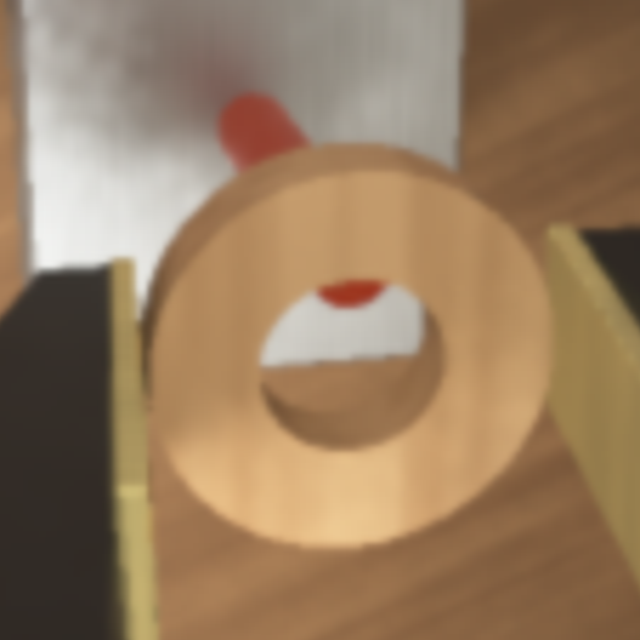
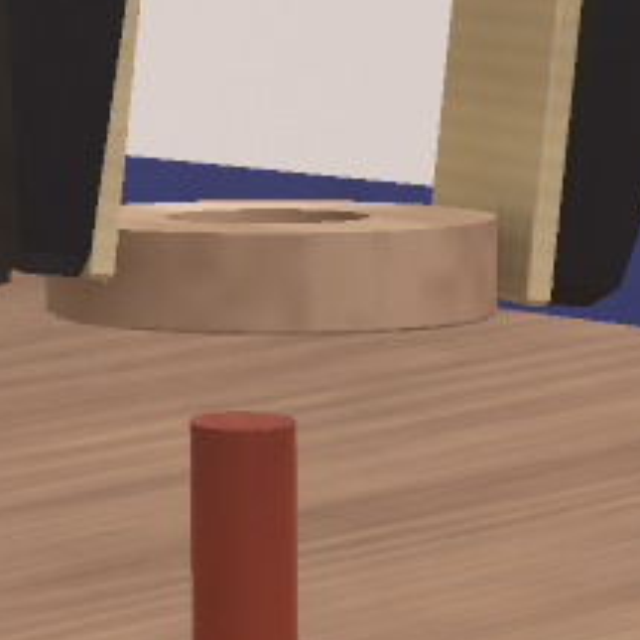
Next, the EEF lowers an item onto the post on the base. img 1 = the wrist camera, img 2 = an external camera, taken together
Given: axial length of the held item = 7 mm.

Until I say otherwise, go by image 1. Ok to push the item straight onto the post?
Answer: Not yet. Swing the item's tail end 3° up in the image, pivoting on its leading end. Move the item 3.1 mm right and 2.7 mm up in the image. Then slide it straight on.
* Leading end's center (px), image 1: [334, 329]
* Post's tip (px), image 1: [351, 266]
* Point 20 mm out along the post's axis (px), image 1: [416, 356]
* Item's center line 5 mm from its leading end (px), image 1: [347, 356]
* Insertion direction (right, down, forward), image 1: [-0.11, -0.38, 0.92]
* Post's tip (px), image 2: [243, 420]
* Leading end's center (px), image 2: [268, 312]
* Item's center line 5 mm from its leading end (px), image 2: [267, 243]
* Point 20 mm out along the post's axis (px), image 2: [240, 143]
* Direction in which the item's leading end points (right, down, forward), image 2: [0.02, 1.00, 0.04]
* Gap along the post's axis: 7.3 mm
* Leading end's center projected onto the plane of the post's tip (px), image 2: [269, 411]
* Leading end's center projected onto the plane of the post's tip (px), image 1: [314, 298]
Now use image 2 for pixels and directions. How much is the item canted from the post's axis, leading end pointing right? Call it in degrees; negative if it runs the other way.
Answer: 0
